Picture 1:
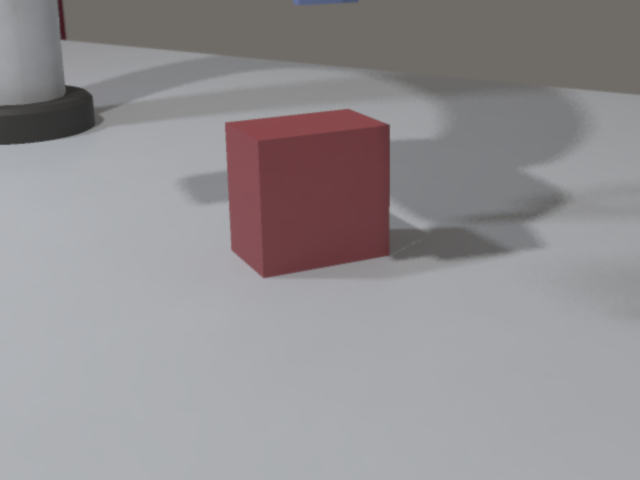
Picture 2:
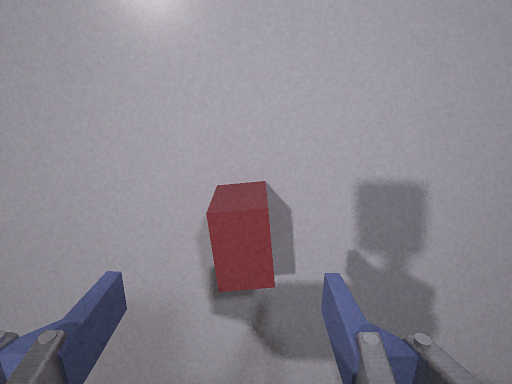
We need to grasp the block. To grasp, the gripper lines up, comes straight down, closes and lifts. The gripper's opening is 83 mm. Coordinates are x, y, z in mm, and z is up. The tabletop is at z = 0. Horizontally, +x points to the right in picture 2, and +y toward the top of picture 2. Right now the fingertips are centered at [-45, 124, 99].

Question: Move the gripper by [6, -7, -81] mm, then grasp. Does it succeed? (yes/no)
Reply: yes

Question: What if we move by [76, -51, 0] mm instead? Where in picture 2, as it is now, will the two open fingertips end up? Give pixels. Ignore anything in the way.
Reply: [299, 382] and [474, 383]

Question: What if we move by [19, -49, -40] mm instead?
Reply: [195, 317] and [335, 318]

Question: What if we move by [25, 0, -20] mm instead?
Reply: [192, 265] and [365, 266]

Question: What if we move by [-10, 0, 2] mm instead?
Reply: [97, 294] and [298, 295]

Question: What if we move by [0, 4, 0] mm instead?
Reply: [122, 282] and [323, 284]

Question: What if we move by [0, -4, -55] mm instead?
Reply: [162, 238] and [303, 239]

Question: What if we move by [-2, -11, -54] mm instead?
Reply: [160, 248] and [299, 250]
